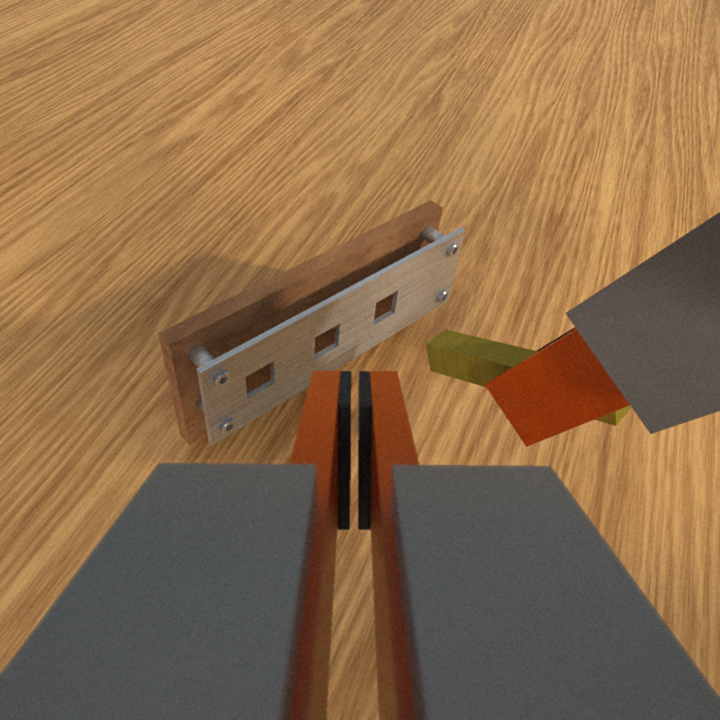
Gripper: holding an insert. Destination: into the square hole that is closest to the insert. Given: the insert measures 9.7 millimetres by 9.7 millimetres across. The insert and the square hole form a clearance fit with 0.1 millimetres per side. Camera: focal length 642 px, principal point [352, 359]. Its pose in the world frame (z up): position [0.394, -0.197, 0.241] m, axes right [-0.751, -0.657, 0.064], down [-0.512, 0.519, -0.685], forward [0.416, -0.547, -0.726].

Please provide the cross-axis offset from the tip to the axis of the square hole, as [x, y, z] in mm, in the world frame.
[-0.1, -0.7, 0.0]
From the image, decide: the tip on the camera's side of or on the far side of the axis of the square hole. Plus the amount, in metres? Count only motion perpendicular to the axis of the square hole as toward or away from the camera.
0.000 m
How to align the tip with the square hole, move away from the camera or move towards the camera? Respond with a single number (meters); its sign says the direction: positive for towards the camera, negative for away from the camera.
0.000
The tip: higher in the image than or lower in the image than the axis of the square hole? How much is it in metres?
0.001 m lower
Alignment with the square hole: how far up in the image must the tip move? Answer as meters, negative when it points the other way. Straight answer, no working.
+0.001
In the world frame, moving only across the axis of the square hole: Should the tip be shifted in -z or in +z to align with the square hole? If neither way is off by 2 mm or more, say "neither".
neither
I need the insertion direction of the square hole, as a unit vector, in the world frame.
[0.99, -0.12, 0.00]
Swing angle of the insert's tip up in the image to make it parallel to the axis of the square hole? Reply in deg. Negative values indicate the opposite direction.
+18
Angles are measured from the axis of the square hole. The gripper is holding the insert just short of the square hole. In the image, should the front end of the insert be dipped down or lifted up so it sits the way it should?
up
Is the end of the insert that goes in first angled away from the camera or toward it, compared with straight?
away
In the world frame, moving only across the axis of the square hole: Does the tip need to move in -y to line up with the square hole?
Yes
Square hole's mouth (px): [385, 308]
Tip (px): [437, 350]
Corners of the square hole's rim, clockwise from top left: [376, 302], [398, 290], [394, 312], [373, 325]
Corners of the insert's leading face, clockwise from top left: [425, 344], [445, 329], [449, 355], [430, 371]
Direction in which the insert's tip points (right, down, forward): [-0.70, -0.22, 0.68]
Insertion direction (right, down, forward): [-0.67, -0.57, 0.48]
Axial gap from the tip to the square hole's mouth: 0.024 m
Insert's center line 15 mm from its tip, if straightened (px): [474, 378]
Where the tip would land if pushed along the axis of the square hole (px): [384, 308]
